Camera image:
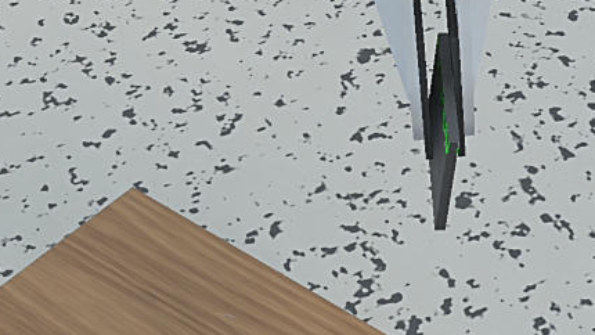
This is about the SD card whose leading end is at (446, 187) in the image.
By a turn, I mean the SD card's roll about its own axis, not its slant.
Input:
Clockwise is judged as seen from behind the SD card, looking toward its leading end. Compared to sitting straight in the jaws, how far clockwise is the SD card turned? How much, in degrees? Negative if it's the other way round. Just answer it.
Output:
-9
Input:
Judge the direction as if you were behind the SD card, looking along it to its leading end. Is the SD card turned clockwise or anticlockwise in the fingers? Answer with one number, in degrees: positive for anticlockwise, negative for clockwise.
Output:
9
